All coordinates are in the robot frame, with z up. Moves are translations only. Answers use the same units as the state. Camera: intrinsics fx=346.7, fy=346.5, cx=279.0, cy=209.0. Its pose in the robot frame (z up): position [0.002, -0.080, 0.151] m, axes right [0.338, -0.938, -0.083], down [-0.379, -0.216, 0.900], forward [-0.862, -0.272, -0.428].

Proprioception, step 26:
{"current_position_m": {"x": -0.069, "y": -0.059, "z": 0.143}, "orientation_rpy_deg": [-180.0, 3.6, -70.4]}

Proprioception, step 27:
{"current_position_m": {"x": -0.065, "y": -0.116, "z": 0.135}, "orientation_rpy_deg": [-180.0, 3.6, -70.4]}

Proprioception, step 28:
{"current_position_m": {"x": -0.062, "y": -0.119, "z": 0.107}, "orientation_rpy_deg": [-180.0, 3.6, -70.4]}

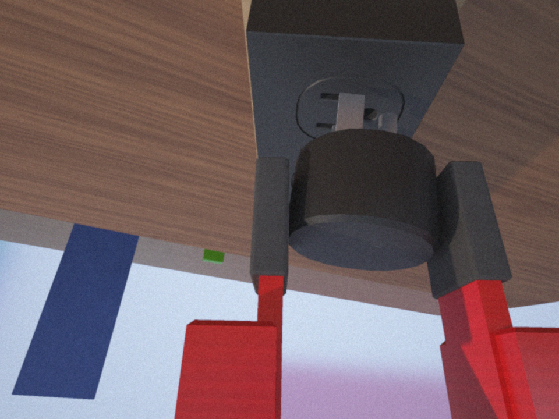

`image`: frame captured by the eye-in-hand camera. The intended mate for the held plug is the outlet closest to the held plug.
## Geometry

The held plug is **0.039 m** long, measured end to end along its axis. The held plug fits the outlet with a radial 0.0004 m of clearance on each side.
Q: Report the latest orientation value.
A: [-180.0, 3.6, -70.4]
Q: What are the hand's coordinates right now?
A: {"x": -0.062, "y": -0.119, "z": 0.107}
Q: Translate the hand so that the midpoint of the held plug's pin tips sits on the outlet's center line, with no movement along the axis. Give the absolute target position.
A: {"x": -0.069, "y": -0.118, "z": 0.107}
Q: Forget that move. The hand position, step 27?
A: {"x": -0.065, "y": -0.116, "z": 0.135}
